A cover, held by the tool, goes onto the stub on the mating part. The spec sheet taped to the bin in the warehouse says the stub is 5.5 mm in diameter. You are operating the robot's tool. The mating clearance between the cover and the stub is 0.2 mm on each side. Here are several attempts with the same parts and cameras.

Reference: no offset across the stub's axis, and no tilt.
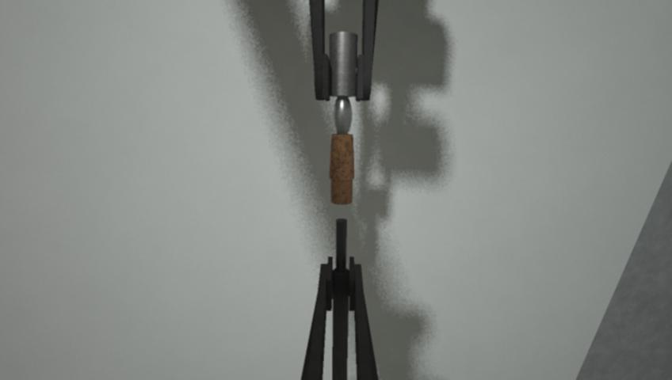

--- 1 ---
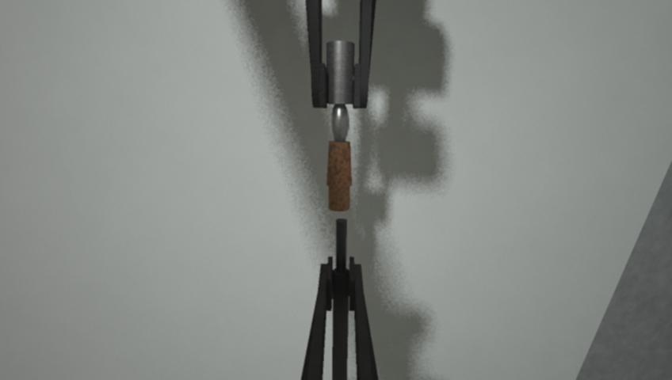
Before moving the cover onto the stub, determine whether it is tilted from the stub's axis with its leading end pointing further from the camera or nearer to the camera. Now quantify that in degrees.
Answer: 0°
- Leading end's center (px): (339, 208)
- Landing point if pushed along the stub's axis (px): (338, 220)

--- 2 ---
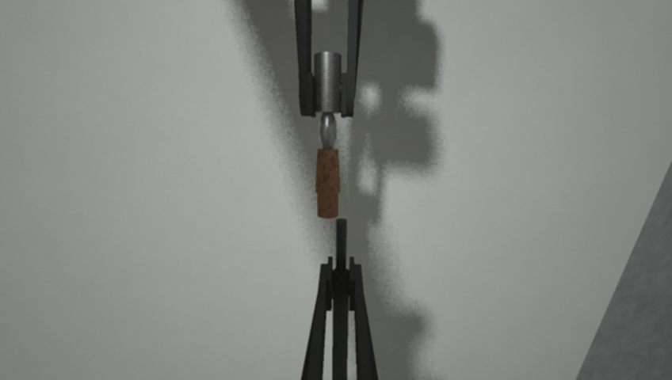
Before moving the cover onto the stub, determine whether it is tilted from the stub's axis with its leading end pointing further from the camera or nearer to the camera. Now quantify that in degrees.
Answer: Nearer, 4°
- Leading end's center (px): (327, 215)
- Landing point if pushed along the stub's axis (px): (327, 220)

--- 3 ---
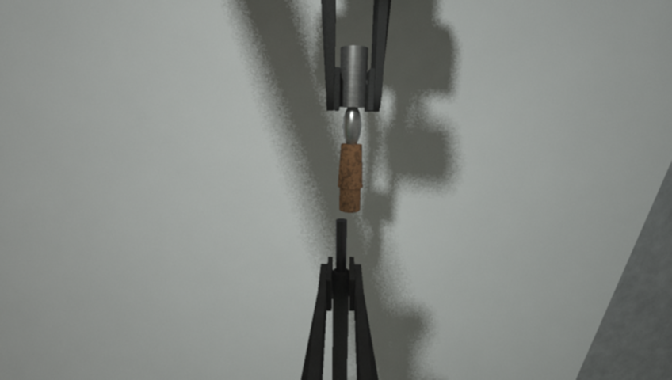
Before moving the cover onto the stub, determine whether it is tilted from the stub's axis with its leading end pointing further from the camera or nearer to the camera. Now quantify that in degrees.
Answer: 0°
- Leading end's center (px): (349, 209)
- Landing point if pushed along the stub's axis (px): (349, 218)
